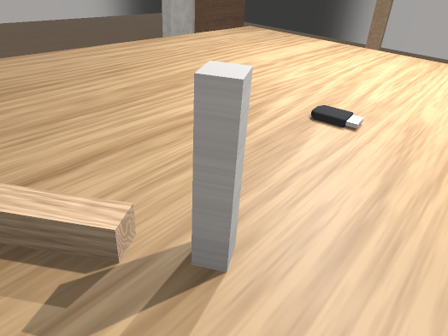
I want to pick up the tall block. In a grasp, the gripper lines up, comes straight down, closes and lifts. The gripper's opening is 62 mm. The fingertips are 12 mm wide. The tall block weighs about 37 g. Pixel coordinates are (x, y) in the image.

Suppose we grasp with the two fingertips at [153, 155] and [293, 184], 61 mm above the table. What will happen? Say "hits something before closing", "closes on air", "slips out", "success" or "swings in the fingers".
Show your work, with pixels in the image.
Way in: clear.
The fingers overlap it by 39 mm from their tips.
Width at the pads: 19 mm
Once gripped, the pads press on it head-on.
Weight: about 37 g
Center of mass: [218, 175], 10 mm horizontally from the middle of where it's gripped
The pads can hold that.
Answer: success
